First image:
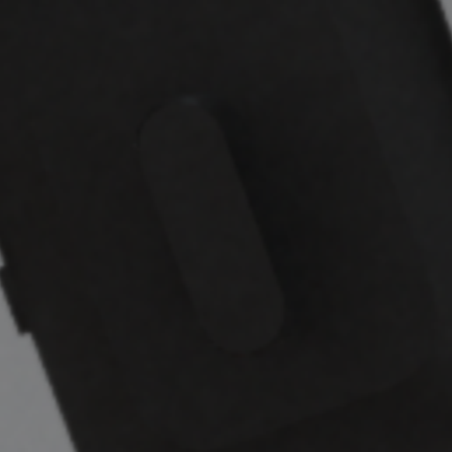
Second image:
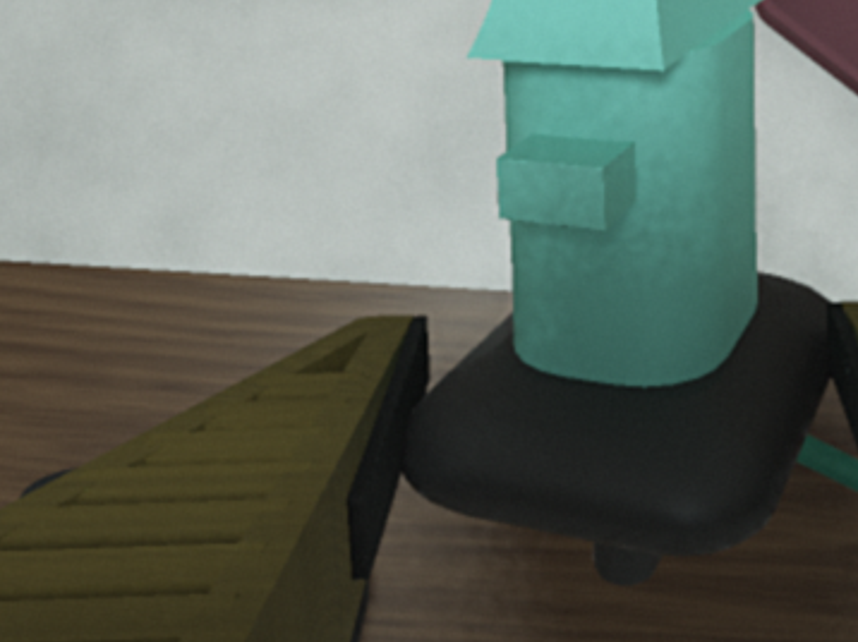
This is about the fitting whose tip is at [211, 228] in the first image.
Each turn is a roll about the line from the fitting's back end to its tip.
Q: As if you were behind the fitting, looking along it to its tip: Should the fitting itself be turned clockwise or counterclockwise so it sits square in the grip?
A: counterclockwise

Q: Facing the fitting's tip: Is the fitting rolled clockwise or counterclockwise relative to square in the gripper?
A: counterclockwise
